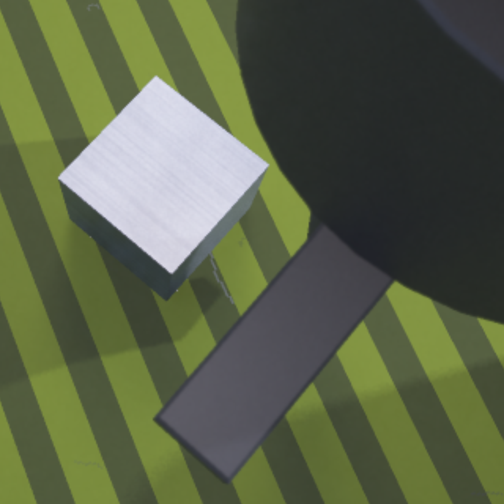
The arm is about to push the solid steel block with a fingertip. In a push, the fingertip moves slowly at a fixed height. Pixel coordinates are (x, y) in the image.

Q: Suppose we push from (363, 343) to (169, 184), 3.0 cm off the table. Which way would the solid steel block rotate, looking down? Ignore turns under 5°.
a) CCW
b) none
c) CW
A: b

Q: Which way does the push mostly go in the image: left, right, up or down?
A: left
